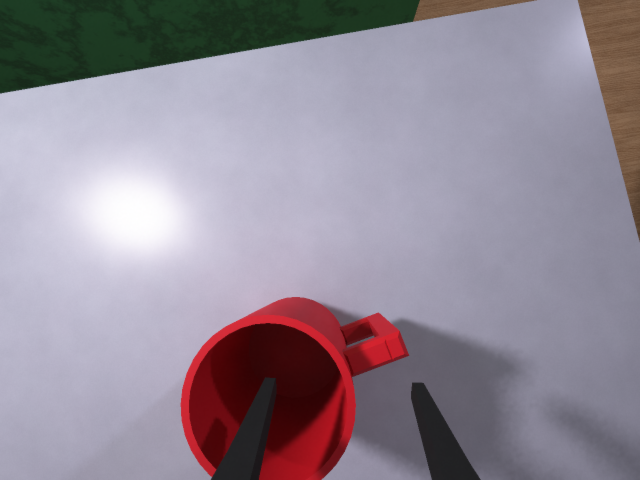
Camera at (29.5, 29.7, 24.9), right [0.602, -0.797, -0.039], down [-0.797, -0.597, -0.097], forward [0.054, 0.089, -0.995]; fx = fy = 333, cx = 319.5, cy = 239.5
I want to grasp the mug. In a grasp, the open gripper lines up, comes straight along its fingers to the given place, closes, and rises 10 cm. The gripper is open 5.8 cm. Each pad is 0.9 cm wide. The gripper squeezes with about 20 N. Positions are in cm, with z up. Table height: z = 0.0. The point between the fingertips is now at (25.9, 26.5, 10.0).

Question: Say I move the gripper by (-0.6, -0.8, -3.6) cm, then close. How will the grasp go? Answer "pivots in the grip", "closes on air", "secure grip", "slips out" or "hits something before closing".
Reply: secure grip

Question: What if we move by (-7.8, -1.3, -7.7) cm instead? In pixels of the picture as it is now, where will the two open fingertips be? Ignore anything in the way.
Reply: (239, 456) and (328, 460)

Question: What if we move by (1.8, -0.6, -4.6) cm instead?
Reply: (317, 339) and (419, 342)

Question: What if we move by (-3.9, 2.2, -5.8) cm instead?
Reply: (225, 382) and (320, 385)

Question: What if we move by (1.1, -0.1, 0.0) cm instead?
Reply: (292, 365) and (427, 369)

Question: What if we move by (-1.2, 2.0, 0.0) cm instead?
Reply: (224, 378) and (357, 382)

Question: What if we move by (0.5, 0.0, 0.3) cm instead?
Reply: (282, 376) and (420, 381)

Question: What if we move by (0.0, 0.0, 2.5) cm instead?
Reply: (264, 408) and (428, 414)

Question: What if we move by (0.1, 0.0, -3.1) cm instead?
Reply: (287, 362) and (398, 366)
